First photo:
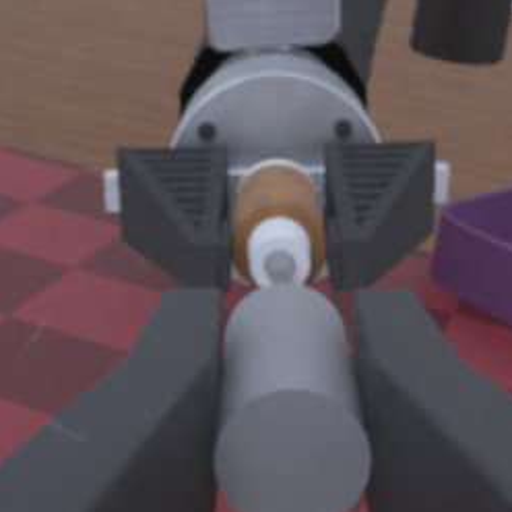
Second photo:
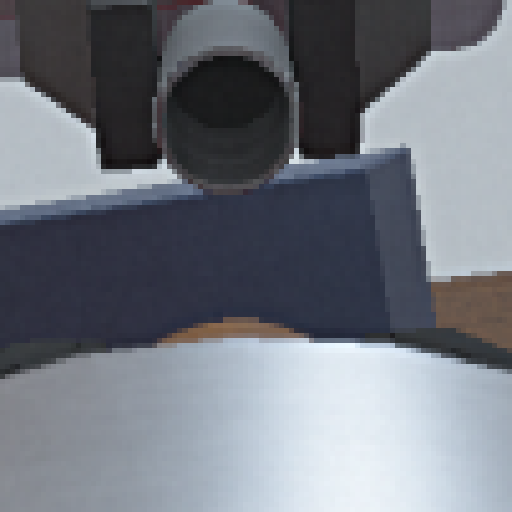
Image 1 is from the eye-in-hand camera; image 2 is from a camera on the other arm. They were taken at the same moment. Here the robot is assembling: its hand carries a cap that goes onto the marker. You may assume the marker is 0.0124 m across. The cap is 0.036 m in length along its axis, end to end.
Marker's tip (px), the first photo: [280, 278]
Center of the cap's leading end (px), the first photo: [285, 339]
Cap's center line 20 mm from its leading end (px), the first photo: [288, 399]
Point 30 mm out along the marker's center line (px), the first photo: [283, 334]
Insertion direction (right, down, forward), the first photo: [0.00, -0.24, 0.97]
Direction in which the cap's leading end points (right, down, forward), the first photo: [0.00, -0.24, 0.97]
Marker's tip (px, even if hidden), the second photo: [234, 359]
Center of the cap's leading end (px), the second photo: [227, 121]
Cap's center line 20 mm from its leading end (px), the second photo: [226, 87]
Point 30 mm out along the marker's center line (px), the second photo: [231, 258]
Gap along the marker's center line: 54.6 mm
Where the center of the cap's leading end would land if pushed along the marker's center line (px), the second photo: [231, 257]
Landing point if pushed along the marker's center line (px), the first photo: [279, 233]

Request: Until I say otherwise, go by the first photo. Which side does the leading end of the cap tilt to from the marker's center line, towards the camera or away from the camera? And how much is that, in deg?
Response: 0°

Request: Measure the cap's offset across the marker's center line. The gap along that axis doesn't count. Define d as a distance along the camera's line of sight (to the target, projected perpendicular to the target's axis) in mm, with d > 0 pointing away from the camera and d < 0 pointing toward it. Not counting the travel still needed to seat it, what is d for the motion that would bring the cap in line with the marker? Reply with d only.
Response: 8.3

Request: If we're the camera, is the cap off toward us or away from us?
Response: toward us

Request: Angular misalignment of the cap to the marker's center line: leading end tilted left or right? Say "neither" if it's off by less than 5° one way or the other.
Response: neither

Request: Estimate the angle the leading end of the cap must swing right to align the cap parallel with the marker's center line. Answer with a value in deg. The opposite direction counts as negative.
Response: 0

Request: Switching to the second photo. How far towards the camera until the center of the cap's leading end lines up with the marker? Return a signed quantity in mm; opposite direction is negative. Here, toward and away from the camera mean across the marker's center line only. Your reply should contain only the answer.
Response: -8.3

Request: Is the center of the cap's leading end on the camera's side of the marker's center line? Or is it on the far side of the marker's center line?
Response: Camera's side
